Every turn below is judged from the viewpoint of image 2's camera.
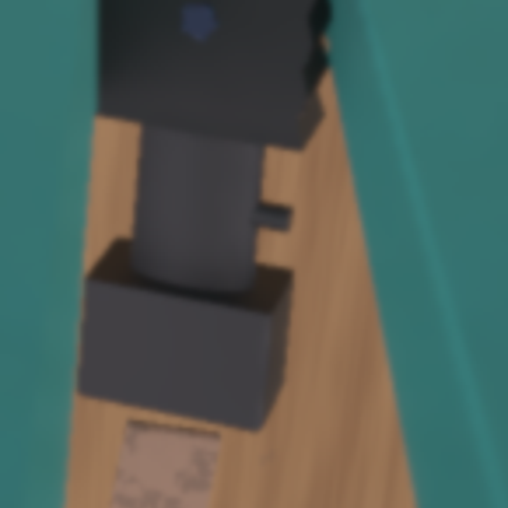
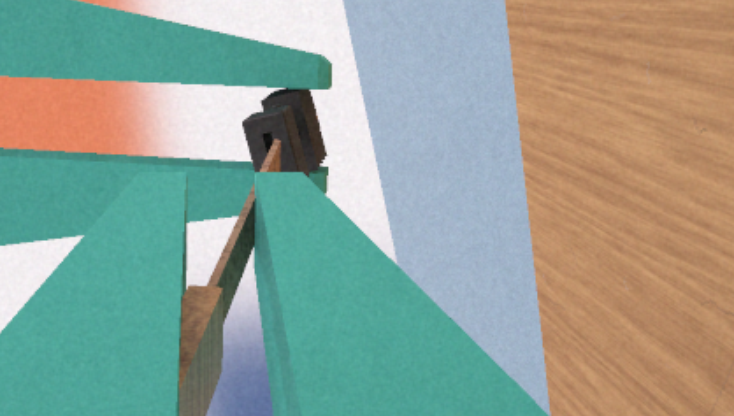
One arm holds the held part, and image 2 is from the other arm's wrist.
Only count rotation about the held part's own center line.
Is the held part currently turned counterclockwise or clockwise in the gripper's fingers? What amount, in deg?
Counterclockwise, 16 degrees
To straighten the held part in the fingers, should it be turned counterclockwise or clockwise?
Clockwise
